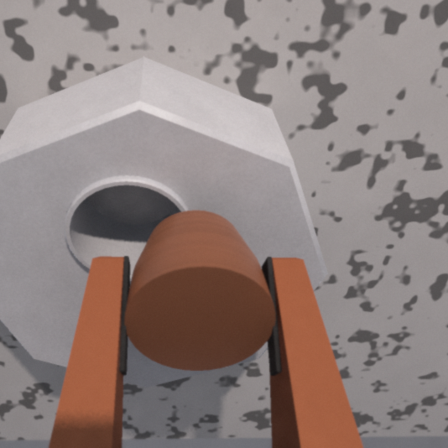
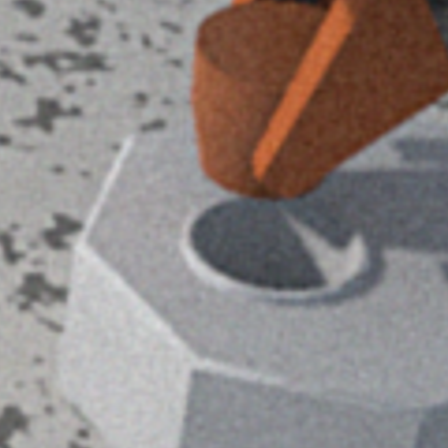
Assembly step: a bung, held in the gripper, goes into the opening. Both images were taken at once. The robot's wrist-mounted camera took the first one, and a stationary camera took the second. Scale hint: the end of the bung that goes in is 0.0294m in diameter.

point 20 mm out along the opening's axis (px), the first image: (123, 290)
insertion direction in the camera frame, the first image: [0.00, -0.56, 0.83]
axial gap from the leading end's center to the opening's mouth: 0.55 cm
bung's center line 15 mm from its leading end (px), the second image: (275, 91)
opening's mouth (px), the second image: (275, 243)
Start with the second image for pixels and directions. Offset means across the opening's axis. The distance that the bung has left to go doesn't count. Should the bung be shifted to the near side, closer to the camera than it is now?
Yes
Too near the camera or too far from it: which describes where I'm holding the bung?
Too far from it.
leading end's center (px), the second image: (262, 165)
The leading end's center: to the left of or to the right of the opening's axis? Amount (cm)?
0.49 cm left
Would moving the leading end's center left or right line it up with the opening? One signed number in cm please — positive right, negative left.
0.49
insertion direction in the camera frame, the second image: [-0.05, 0.71, 0.70]
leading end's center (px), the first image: (194, 247)
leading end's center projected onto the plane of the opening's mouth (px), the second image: (257, 192)
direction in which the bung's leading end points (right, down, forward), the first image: [0.00, -0.56, 0.83]
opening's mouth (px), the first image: (128, 234)
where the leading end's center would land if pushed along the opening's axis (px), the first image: (193, 234)
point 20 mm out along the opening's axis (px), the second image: (294, 144)
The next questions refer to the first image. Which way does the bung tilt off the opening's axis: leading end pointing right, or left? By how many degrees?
0°
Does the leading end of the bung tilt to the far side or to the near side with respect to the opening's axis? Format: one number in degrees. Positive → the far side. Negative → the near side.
0
